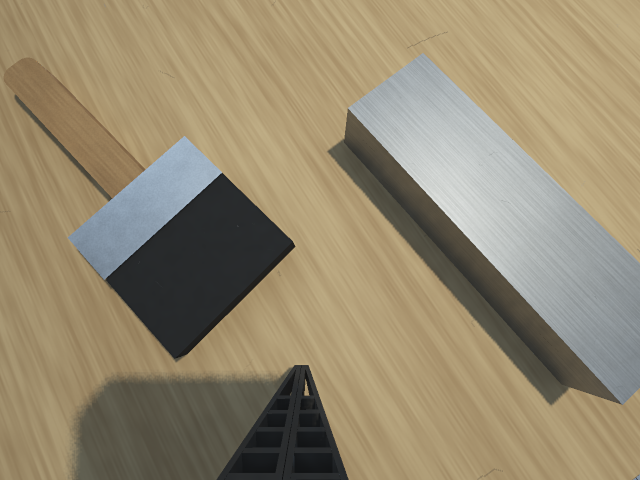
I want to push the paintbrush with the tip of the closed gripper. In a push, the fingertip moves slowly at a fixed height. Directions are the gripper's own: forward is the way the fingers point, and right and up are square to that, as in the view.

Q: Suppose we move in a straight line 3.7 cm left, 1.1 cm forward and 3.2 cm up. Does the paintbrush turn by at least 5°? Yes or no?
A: No

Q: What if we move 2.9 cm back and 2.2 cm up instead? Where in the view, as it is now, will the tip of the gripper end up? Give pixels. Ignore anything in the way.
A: (293, 353)

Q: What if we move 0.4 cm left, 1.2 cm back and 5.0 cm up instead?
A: (285, 251)
